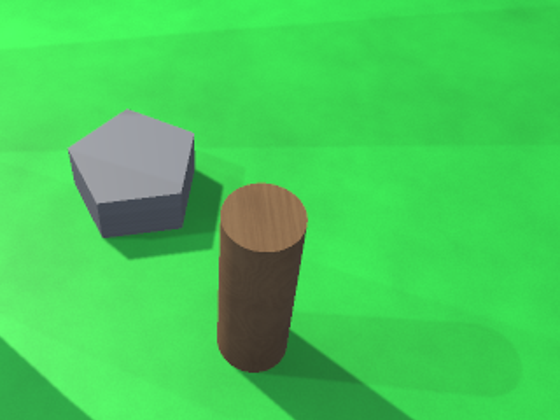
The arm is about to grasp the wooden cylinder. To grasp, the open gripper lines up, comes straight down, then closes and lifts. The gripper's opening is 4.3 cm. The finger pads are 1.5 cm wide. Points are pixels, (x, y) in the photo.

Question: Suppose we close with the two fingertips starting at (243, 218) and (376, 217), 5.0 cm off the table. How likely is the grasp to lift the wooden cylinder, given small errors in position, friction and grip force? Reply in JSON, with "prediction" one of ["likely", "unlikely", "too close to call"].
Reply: {"prediction": "unlikely"}
